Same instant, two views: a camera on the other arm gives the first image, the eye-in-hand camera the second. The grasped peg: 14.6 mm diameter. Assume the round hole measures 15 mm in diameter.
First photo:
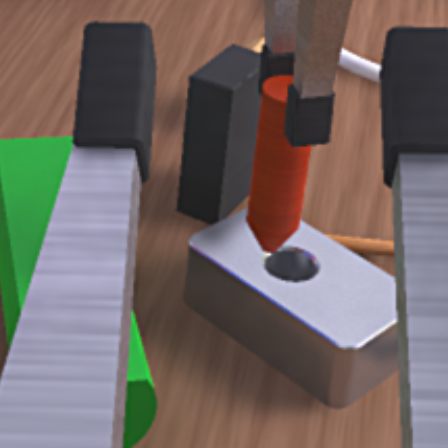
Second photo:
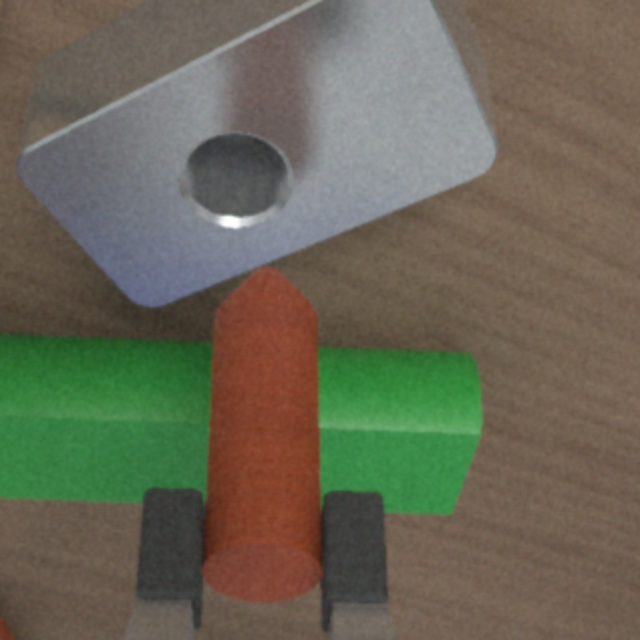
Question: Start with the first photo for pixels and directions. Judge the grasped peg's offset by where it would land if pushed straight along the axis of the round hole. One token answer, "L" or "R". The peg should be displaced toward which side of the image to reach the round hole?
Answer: R

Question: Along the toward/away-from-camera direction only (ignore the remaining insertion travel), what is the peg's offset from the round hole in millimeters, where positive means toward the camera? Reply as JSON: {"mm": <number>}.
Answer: {"mm": 8}
